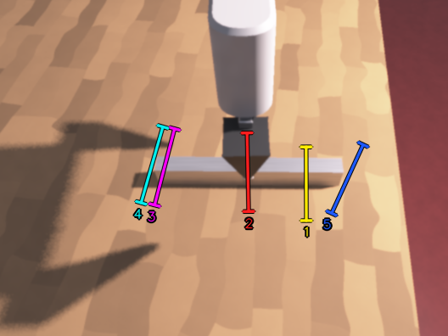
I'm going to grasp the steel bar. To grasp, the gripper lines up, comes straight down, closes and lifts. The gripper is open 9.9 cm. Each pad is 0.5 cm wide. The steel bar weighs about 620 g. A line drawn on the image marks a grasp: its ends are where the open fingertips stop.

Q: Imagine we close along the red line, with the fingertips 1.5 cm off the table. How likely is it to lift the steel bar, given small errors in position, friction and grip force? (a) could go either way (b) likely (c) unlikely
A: b
